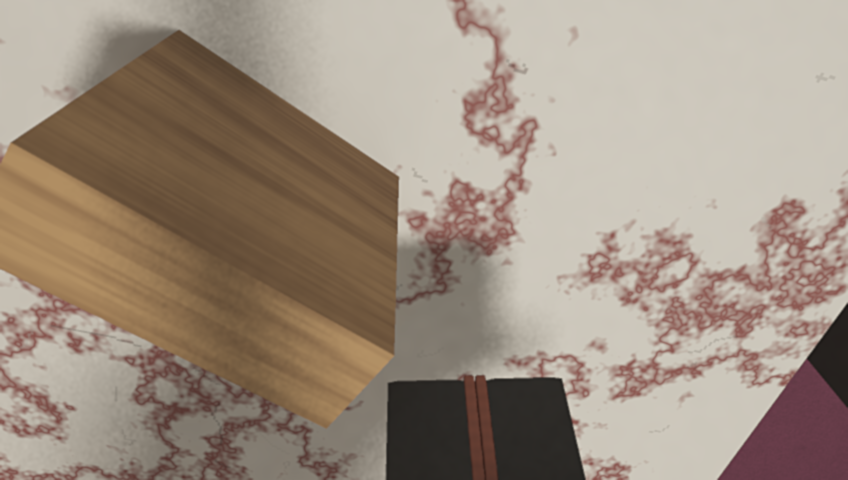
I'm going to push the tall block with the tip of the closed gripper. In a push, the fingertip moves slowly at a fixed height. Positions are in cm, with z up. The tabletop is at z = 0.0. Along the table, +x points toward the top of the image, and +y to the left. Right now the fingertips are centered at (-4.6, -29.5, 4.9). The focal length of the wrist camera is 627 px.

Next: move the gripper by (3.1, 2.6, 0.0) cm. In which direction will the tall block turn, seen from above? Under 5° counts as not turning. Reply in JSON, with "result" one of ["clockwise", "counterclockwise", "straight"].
{"result": "counterclockwise"}

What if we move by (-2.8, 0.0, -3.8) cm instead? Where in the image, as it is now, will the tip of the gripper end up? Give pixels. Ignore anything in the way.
(455, 383)

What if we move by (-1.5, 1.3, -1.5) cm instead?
(406, 410)
